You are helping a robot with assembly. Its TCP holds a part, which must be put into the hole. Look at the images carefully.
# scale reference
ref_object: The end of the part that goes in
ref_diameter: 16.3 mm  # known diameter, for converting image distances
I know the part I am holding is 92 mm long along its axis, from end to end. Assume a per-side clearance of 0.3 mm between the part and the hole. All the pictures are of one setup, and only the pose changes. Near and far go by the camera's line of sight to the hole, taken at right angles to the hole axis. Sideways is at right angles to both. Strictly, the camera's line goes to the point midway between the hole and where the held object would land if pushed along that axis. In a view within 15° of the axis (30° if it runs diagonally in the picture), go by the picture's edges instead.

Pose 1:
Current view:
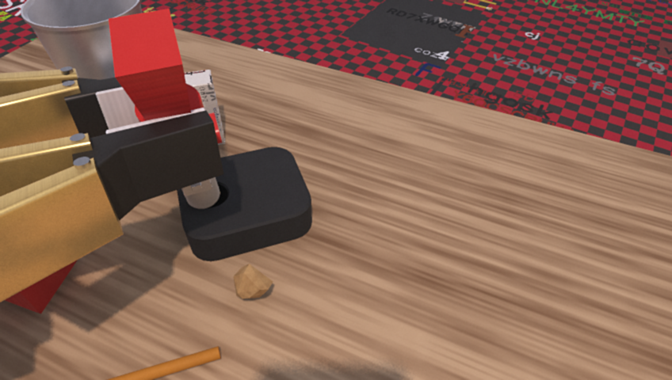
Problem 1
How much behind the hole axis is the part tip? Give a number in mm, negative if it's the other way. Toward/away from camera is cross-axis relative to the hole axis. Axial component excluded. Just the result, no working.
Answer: -3.4
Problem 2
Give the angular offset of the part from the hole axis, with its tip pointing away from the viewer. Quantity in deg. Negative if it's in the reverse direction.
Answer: 9
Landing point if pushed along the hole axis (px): [205, 200]
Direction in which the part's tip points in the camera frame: [-0.04, 0.57, 0.82]

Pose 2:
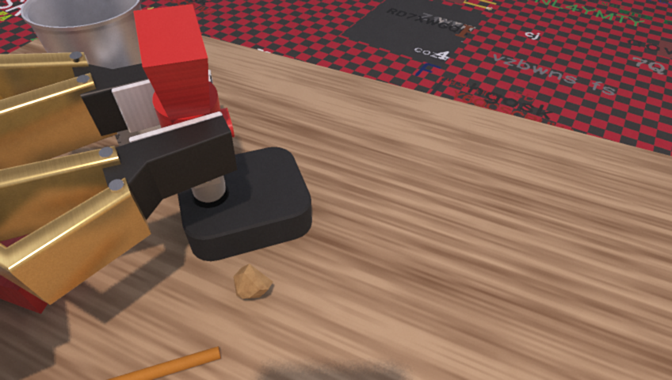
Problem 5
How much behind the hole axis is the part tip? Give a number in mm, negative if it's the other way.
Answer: 0.0
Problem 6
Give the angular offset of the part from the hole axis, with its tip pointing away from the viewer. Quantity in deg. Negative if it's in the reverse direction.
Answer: 9
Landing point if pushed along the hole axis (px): [210, 194]
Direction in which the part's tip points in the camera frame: [-0.09, 0.57, 0.81]

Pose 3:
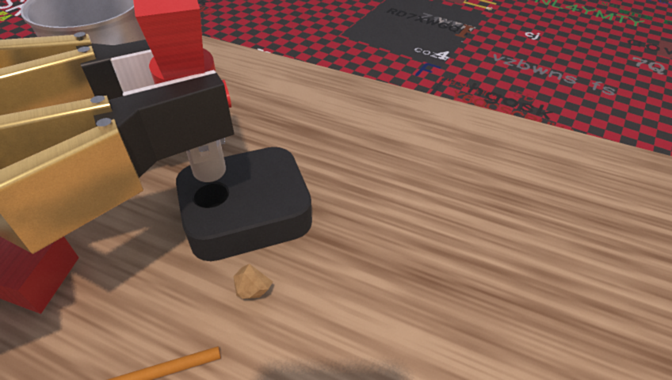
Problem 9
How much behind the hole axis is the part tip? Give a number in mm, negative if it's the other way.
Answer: 5.7
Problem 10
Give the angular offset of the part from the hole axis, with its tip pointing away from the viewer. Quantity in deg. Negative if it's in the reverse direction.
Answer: 4
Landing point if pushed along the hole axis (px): [213, 185]
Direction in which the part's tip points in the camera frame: [-0.04, 0.64, 0.76]

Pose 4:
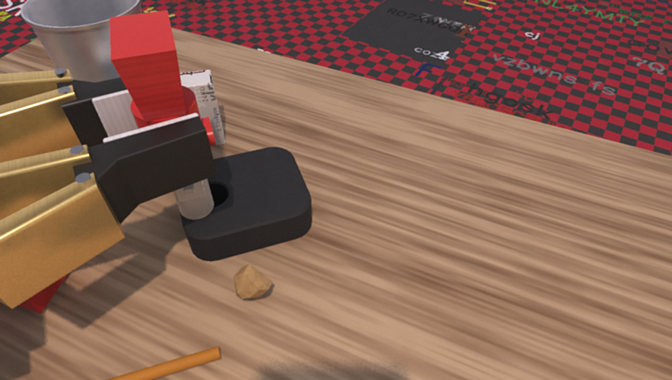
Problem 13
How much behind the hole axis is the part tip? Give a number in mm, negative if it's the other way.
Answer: -7.1
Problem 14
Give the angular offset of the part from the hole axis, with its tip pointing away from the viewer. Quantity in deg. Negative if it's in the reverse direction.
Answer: 0
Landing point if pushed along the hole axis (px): [197, 208]
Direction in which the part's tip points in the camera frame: [-0.02, 0.69, 0.73]

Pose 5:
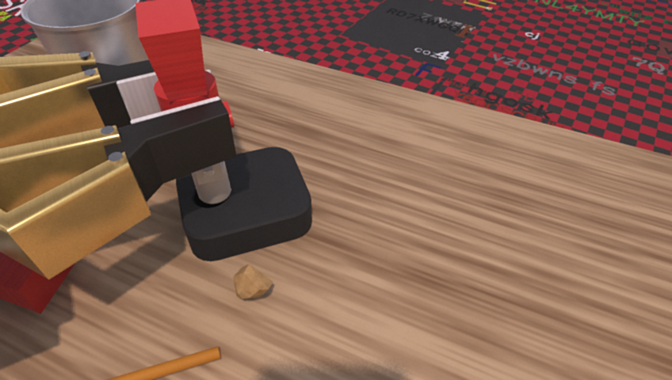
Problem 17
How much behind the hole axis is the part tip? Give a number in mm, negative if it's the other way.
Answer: -1.0
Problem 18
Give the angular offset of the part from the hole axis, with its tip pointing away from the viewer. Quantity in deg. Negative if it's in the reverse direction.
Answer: -2
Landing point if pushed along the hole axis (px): [215, 194]
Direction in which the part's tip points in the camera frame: [0.00, 0.71, 0.70]

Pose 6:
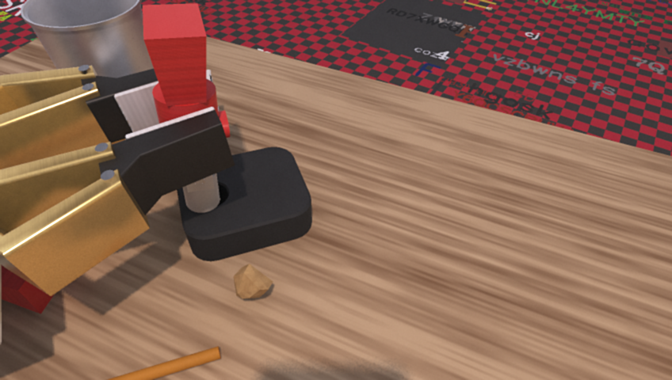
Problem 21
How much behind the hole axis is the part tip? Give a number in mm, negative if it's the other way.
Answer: -4.5
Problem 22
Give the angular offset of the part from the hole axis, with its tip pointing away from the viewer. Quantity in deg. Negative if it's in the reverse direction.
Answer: -2
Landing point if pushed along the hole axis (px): [203, 202]
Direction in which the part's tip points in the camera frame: [-0.08, 0.74, 0.67]

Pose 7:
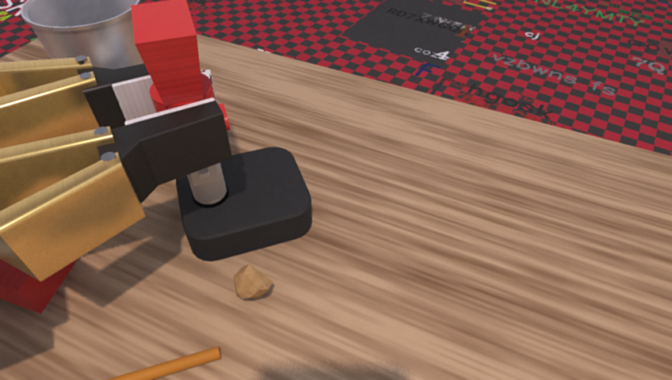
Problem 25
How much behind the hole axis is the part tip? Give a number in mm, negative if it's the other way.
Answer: 0.0
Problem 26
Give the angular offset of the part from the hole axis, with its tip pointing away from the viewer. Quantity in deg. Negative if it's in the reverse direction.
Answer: 0
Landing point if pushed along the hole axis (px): [210, 194]
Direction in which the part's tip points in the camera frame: [-0.02, 0.69, 0.73]

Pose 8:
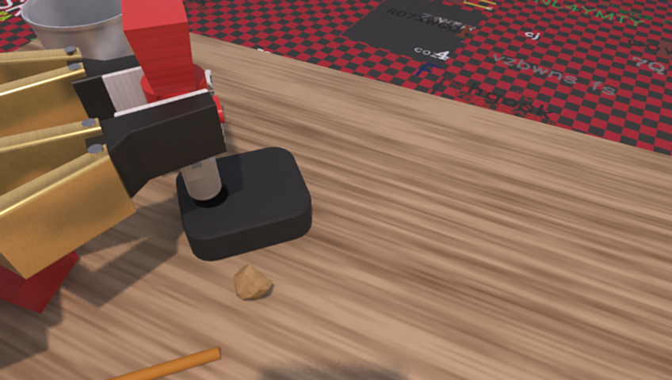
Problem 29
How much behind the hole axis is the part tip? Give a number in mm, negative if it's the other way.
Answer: -1.9
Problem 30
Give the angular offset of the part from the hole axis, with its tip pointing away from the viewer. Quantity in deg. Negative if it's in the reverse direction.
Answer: 0
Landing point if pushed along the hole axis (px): [207, 197]
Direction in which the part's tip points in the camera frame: [-0.02, 0.69, 0.73]
